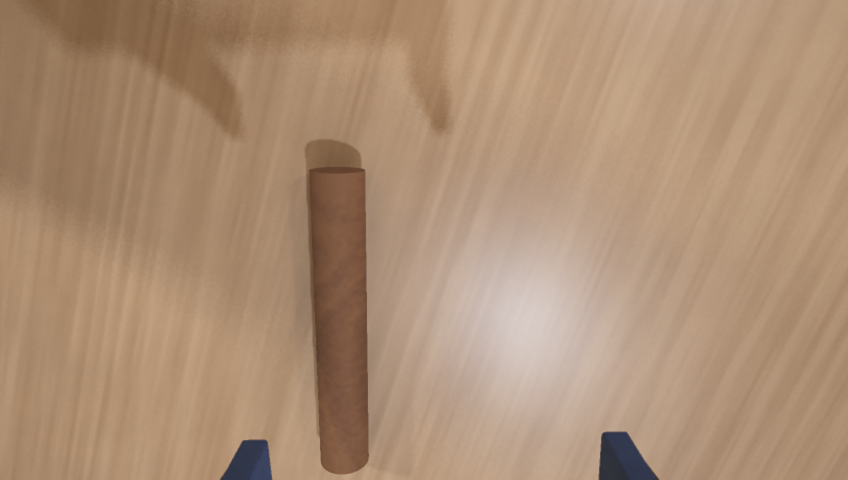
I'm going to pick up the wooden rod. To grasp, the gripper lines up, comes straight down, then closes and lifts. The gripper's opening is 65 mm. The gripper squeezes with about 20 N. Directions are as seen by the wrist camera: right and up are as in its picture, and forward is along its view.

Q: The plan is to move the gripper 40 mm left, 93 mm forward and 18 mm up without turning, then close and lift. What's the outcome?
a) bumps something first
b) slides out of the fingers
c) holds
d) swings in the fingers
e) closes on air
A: e

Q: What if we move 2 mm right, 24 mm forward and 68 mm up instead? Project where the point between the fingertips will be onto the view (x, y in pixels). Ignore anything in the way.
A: (441, 148)
